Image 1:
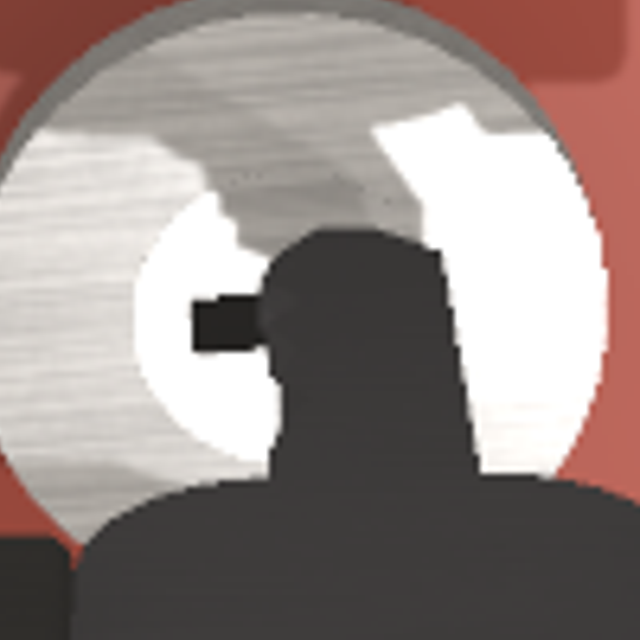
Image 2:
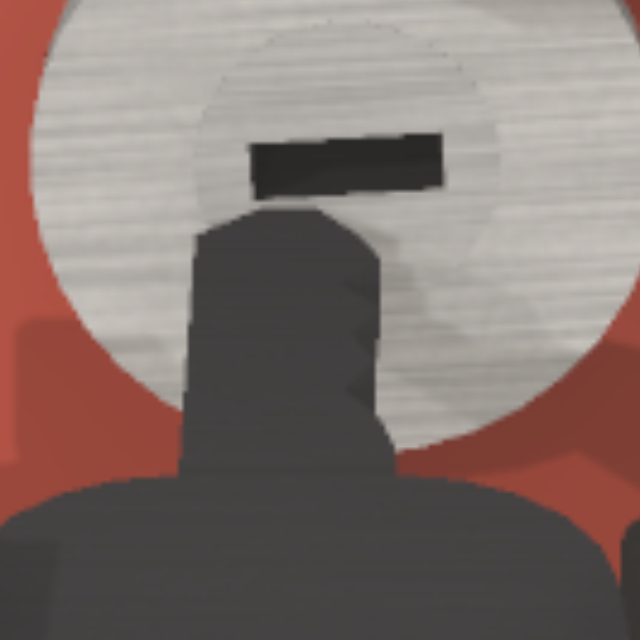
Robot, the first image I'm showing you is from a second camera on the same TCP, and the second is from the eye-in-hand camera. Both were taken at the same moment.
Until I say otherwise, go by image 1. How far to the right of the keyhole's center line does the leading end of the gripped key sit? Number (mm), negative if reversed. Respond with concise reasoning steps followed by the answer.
Leading end at (345, 251), keyhole at (288, 318)
Gap along the axis ≈ 0.2 mm
Pushed straight in, it lands at (345, 250)
Its miss has a component of 65.1 px to the right
Scale that way ≈ 21.03 px/mm
Offset = 65.1 / 21.03 = 3.1 mm
Answer: 3.1
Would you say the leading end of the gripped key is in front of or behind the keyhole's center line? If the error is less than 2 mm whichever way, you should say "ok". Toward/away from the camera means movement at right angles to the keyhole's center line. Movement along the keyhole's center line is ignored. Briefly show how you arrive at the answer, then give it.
Image 1: leading end at (345, 251), keyhole at (288, 318)
Image 2: leading end at (288, 231), keyhole at (346, 166)
Let g be the gap along the axis, d the offset away from image 1's camera, and s the offset to the right in image 1
s ≈ 3.1 mm
In image 1 it looks -2.8 mm out along the axis: 0.41 g + 0.91 d - 0.02 s = -2.8
In image 2 it looks 3.1 mm out along the axis: 0.4 g - 0.91 d + 0.06 s = 3.1
Solving: g = 0.2 mm, d = -3.1 mm
Answer: in front
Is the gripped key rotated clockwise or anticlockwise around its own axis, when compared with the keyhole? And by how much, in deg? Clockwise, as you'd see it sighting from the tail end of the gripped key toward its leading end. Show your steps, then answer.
Across its leading end, its midline runs from (318, 252) to (373, 251)
Matched to the keyhole, that would run from (318, 254) to (373, 249)
So it's rolled about 4° clockwise
Answer: clockwise, 4°
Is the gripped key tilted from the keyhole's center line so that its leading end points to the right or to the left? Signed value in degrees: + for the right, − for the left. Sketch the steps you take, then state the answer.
Leading end at (345, 251)
30 mm back along its center line: (381, 559)
If it were straight, that would be at (387, 558)
The difference has a component of 6.7 px to the left
At about 24.95 px/mm, that's 6.7 / 24.95 = 0.3 mm
Its tail end leans asin(0.3 / 30) = 1° that way, so its leading end points to the right
Answer: 1
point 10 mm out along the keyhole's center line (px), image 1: (297, 412)
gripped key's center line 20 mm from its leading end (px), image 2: (288, 437)
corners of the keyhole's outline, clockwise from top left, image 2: (248, 143), (441, 132), (445, 188), (252, 200)
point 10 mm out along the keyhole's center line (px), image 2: (349, 257)
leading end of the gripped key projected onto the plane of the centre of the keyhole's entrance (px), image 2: (288, 230)
